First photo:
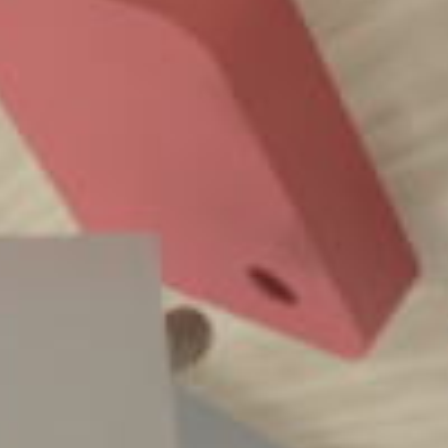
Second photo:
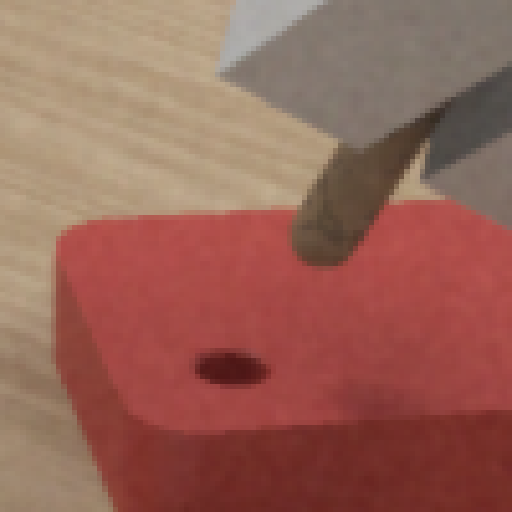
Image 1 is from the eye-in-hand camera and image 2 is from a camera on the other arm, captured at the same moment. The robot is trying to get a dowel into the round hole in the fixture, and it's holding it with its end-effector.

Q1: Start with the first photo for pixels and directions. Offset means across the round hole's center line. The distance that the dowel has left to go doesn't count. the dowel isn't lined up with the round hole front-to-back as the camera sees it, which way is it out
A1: forward, toward the camera

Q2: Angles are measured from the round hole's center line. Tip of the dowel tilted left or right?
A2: Right

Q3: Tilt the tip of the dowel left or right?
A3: Left

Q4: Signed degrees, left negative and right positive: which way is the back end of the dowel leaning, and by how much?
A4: -18°

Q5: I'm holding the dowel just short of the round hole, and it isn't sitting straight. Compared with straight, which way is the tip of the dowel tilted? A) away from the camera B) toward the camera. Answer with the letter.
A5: A

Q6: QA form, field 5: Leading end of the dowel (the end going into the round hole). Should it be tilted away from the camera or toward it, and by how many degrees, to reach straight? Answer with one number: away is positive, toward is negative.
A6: -24°

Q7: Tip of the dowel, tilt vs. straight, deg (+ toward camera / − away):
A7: -24°

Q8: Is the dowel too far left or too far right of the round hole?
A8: left
